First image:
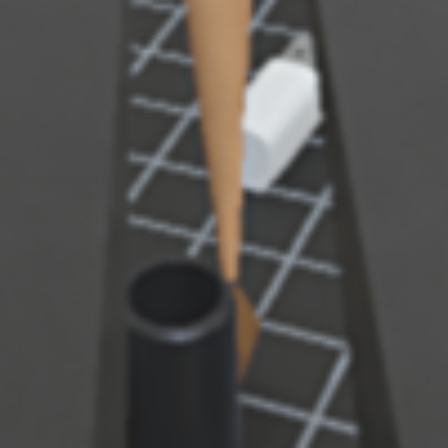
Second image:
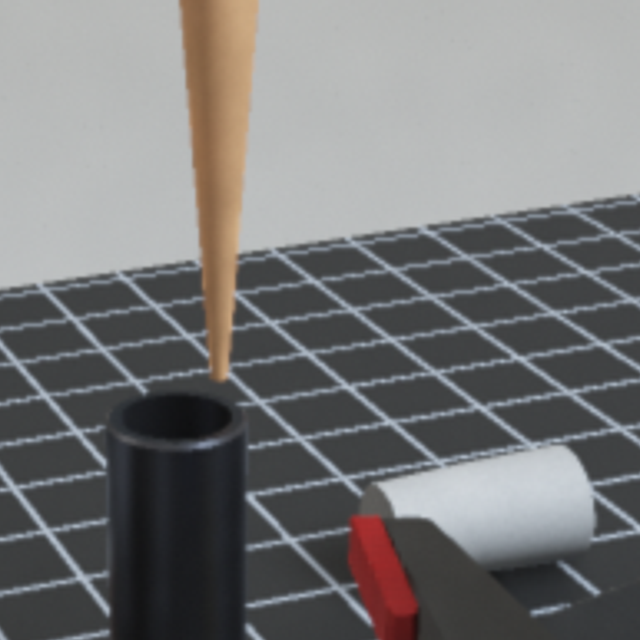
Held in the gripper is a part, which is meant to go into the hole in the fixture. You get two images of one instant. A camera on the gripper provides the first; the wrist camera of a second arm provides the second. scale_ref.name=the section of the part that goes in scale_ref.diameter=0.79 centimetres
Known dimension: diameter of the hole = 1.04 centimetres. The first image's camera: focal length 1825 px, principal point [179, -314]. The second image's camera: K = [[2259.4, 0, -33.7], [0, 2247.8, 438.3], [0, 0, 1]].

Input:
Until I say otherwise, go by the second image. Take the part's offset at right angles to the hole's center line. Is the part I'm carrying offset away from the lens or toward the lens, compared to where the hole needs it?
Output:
It's offset away from the lens.

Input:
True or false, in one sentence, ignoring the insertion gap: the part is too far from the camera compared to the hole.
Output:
True, it is too far from the camera.

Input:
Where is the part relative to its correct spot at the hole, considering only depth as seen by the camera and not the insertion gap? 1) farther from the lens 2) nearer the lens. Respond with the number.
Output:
1

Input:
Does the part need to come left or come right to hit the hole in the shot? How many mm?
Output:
Left, 4 mm

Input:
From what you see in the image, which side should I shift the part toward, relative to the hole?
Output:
The left

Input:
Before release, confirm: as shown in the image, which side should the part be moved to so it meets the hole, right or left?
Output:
Left
